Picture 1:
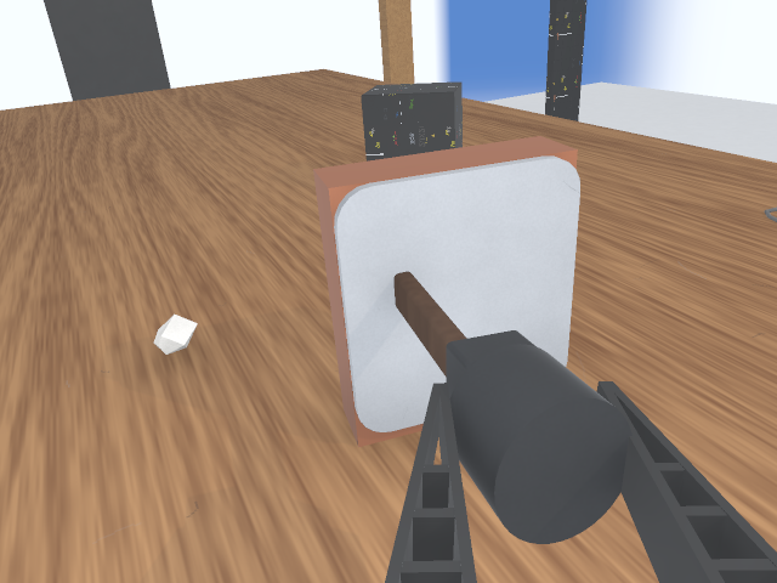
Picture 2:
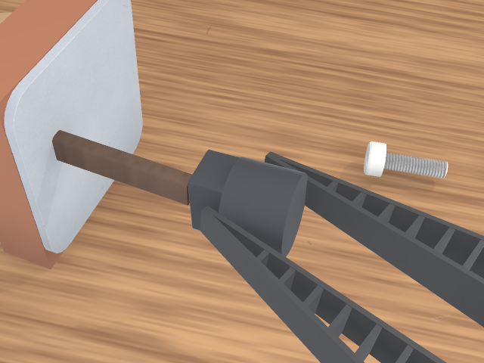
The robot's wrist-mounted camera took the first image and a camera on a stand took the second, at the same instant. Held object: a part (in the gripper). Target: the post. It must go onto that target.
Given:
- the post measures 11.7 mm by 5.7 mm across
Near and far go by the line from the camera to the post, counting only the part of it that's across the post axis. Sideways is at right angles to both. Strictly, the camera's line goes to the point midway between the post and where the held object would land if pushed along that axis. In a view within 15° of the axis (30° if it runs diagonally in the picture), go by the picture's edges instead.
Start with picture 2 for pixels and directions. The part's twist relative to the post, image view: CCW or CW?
CW
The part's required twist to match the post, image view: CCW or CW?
CCW
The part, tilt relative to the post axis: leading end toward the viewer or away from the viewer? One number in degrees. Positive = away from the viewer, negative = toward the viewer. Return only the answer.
+4
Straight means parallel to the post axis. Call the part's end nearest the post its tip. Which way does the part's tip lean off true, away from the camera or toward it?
Away
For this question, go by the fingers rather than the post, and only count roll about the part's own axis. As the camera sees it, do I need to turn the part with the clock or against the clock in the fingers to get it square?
with
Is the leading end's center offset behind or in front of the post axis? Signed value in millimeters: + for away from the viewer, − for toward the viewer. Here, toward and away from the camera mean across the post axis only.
-1.9
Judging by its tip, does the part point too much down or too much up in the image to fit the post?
down
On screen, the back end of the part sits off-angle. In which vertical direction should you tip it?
Down
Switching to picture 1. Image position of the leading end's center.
(481, 382)
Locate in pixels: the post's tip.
(475, 382)
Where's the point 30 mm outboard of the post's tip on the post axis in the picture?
(546, 474)
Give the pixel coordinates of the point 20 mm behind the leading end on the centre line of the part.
(529, 434)
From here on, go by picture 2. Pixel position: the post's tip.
(190, 190)
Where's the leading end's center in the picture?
(200, 189)
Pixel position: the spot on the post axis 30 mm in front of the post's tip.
(276, 219)
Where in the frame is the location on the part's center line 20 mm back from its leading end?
(258, 205)
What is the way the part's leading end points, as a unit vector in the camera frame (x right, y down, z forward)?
[-0.93, -0.25, 0.26]
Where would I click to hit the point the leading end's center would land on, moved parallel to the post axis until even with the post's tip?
(190, 185)
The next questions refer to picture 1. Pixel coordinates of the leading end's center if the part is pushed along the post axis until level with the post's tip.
(475, 374)
